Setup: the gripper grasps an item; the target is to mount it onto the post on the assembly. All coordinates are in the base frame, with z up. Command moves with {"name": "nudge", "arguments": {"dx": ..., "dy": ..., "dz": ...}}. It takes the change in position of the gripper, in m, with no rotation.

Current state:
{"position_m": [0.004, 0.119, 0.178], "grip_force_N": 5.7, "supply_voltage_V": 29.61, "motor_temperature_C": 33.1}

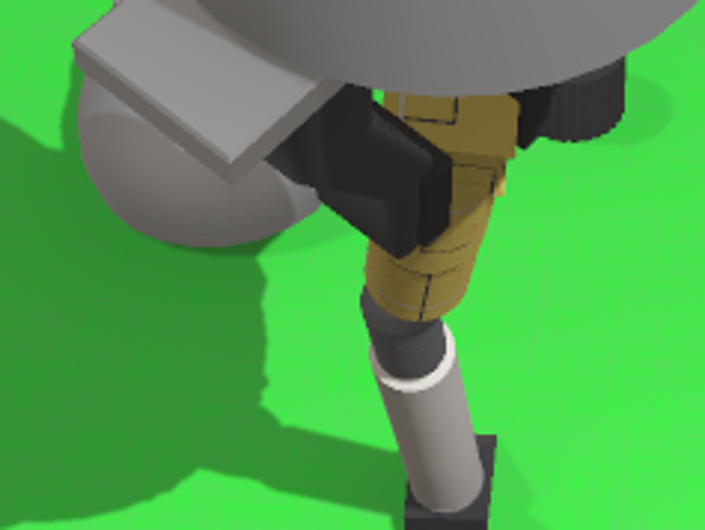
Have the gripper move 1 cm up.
{"name": "nudge", "arguments": {"dx": 0.000, "dy": 0.000, "dz": 0.010}}
